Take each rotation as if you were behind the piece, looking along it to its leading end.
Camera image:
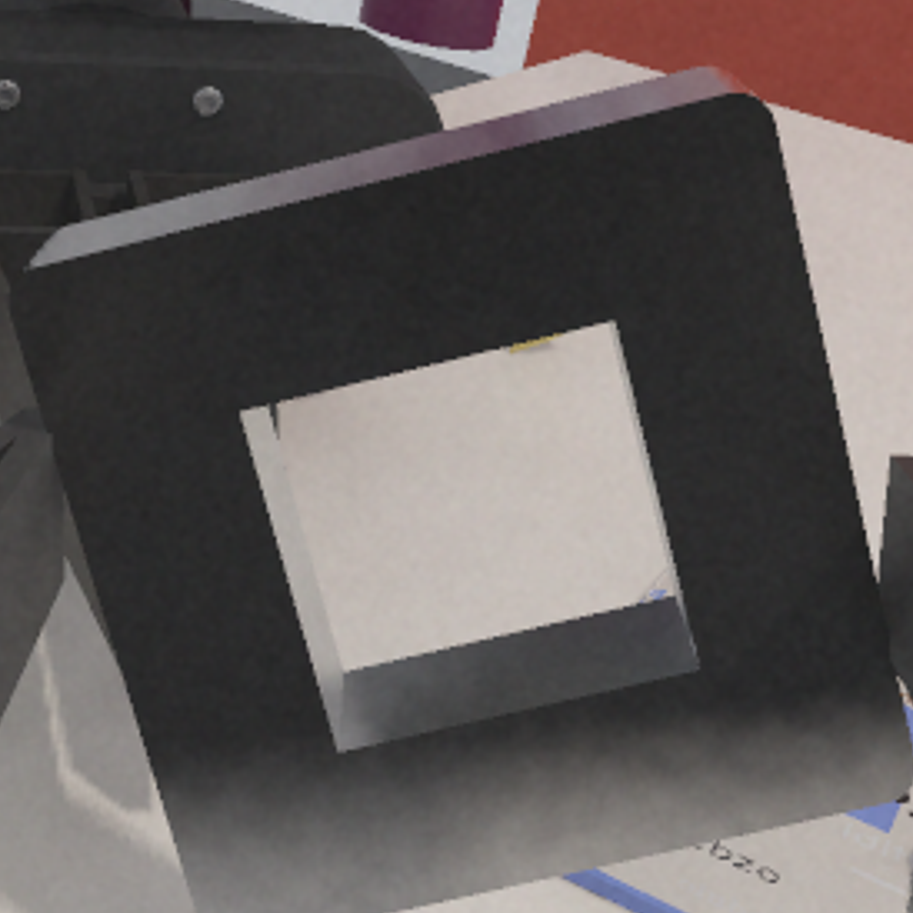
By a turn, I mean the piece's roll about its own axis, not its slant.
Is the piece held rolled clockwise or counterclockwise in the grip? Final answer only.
Counterclockwise
